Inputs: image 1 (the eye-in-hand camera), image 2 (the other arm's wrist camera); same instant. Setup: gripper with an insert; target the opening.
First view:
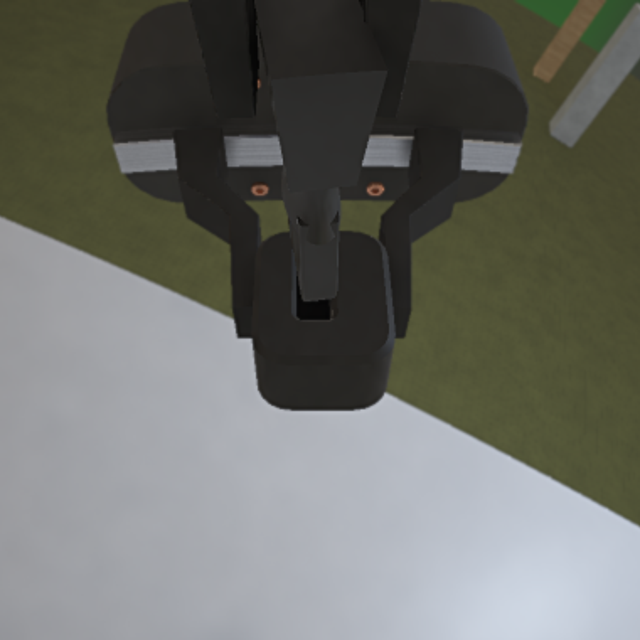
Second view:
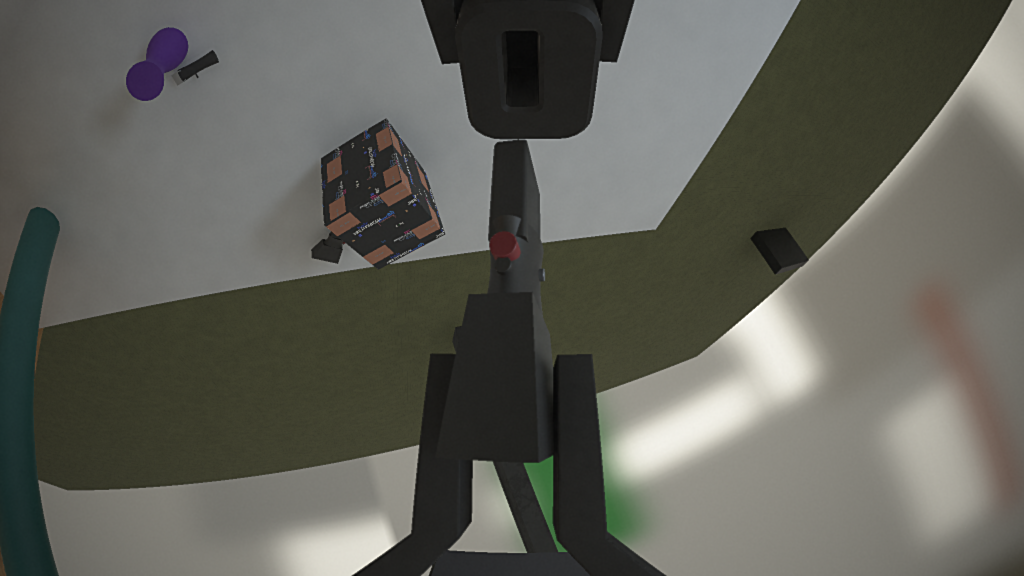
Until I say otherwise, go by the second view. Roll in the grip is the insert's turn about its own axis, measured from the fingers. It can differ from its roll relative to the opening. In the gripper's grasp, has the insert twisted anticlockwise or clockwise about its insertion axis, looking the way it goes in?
Anticlockwise

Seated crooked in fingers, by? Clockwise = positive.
-8.1°

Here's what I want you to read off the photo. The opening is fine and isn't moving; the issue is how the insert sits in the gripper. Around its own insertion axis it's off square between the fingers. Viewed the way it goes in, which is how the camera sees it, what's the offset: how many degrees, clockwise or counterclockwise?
8.1 degrees counterclockwise

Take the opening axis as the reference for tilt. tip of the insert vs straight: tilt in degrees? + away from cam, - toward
-4.6°

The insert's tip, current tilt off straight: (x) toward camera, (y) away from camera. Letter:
x

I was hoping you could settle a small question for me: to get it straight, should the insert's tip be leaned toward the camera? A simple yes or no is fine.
No

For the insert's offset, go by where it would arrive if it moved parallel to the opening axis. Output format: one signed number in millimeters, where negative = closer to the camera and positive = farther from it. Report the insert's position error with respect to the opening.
10.9

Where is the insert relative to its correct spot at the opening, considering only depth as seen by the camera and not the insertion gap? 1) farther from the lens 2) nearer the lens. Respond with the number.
1

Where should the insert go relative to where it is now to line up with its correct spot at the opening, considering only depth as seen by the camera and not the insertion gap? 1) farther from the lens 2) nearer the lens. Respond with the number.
2

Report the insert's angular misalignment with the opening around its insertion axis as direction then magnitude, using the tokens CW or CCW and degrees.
CCW 8.1

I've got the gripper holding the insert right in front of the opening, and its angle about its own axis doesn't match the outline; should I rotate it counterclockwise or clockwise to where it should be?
Rotate it 8.1° clockwise.
